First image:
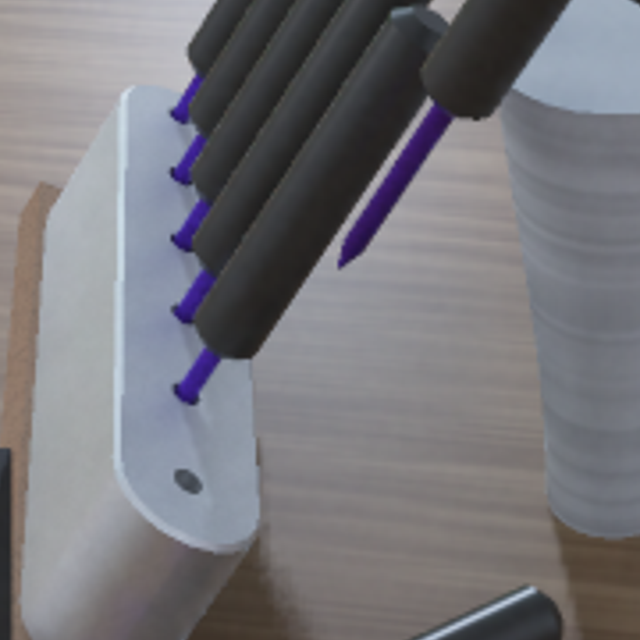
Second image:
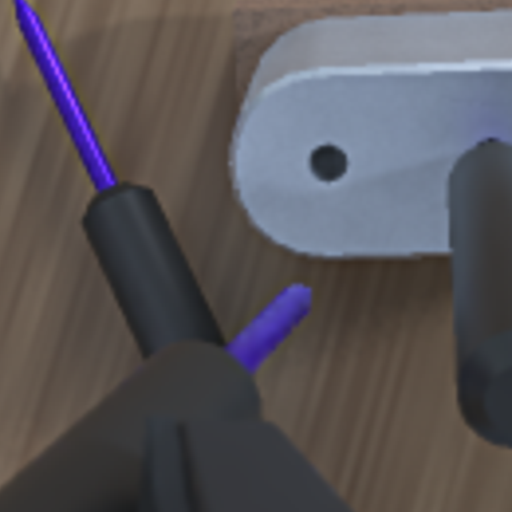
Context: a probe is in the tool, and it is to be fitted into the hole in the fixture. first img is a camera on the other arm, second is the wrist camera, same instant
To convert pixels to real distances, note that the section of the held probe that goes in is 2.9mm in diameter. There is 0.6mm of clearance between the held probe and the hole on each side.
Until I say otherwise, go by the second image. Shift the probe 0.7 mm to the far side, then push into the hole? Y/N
No. That move goes the wrong way. Tilt the probe's back end 12° right and 3° to the far side, pivoting on its tip. Move the probe 0.7 mm to the near side. Then push it straight in.
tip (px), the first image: (338, 268)
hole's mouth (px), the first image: (188, 481)
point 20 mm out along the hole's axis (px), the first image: (265, 365)
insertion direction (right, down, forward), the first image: [-0.49, 0.80, 0.35]
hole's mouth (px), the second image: (328, 163)
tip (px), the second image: (307, 289)
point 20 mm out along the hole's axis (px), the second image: (318, 222)
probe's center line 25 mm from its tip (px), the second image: (224, 376)
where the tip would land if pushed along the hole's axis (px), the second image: (327, 170)
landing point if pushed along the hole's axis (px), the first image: (193, 483)
